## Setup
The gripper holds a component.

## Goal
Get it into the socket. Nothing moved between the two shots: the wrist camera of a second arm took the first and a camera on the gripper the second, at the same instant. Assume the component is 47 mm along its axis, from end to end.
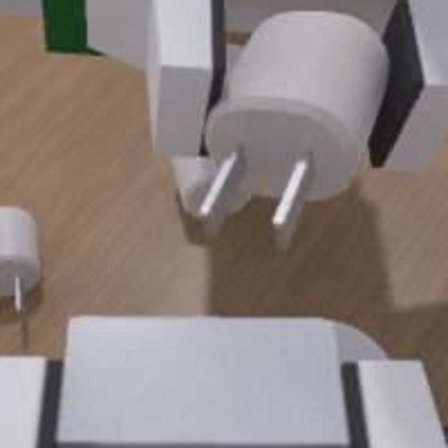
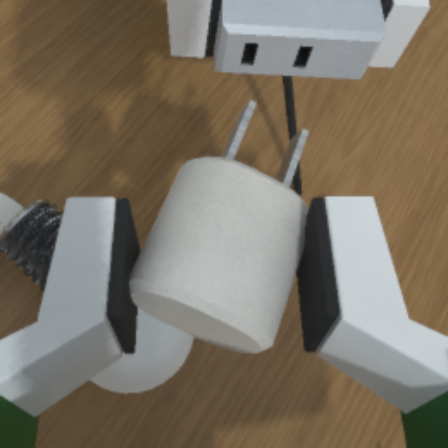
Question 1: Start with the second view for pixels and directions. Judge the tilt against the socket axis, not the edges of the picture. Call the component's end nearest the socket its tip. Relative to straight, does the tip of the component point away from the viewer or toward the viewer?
away

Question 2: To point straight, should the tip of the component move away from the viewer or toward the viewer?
toward

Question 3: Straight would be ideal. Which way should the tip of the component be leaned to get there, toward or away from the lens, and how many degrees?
Toward the lens, 5°

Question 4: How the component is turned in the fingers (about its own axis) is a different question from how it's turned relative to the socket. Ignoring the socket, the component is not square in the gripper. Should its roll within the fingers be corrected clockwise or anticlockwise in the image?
Anticlockwise

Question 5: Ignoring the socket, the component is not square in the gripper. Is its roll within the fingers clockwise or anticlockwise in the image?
Clockwise

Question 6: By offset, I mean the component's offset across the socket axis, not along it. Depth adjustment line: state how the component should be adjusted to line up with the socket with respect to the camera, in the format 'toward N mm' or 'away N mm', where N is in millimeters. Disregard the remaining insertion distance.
away 3 mm

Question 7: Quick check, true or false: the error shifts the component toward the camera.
True

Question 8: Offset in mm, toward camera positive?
3 mm

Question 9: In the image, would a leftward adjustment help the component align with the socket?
No

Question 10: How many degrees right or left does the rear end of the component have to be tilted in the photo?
21° right.

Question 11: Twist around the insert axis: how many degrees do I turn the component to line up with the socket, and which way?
14°, counterclockwise

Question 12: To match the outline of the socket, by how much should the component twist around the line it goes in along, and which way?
Anticlockwise, 14°.

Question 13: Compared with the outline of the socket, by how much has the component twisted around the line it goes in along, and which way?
Clockwise, 14°.
